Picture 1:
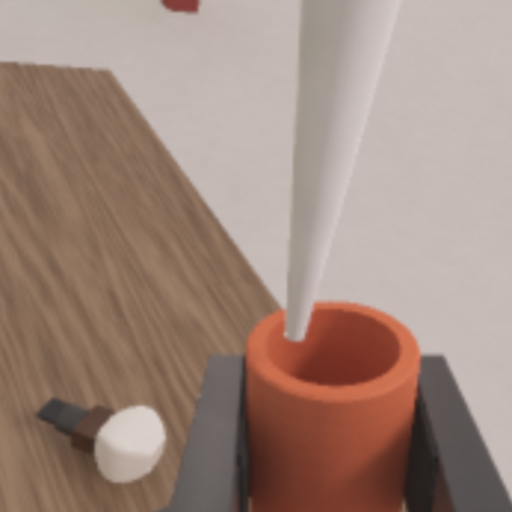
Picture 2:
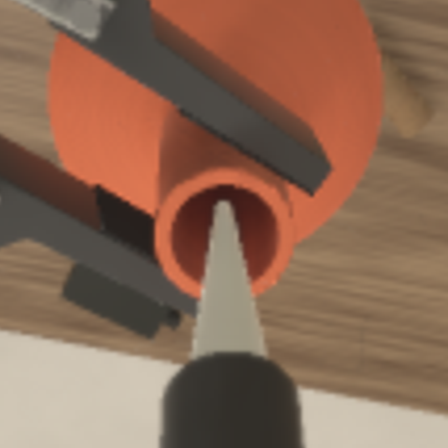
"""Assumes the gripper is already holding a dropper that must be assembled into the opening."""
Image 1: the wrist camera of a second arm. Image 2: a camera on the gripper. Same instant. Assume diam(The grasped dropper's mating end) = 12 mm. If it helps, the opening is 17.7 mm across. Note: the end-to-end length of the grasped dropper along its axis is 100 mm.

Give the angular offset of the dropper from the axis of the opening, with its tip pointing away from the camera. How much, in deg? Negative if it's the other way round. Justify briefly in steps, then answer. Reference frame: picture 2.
Tip at [223, 208]
50 mm back along its center line: [230, 402]
If it were straight, that would be at [233, 349]
The difference has a component of 54.6 px farther from the camera
At about 7.22 px/mm, that's 54.6 / 7.22 = 7.6 mm
Its rear end leans asin(7.6 / 50) = 9° that way, so its tip points closer to the camera
Answer: -9
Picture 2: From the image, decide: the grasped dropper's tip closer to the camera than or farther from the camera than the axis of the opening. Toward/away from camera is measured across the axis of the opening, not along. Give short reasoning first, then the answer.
Picture 2: tip at [223, 208], opening at [225, 238]
Picture 1: tip at [294, 336], opening at [332, 345]
Let g be the gap along the axis, d the offset away from picture 2's camera, and s the offset to the right in picture 2
s ≈ 0.1 mm
In picture 2 it looks -4.6 mm out along the axis: 0.36 g + 0.93 d = -4.6
In picture 1 it looks 0.9 mm out along the axis: 0.82 g + 0.38 d + 0.42 s = 0.9
Solving: g = 4.1 mm, d = -6.5 mm
Answer: closer
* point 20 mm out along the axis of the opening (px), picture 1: [339, 205]
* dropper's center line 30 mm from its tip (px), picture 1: [334, 94]
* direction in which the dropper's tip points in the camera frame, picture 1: [-0.14, 0.84, 0.53]
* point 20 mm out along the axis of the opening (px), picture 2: [228, 288]
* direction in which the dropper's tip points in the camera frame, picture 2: [-0.02, -0.68, 0.74]
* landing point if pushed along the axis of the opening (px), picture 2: [222, 199]
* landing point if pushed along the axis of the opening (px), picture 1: [293, 362]
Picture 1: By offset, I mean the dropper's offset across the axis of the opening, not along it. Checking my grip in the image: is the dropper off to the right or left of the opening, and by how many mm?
Left, 4.9 mm
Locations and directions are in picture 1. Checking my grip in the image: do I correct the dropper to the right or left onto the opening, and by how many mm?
Right, 4.9 mm
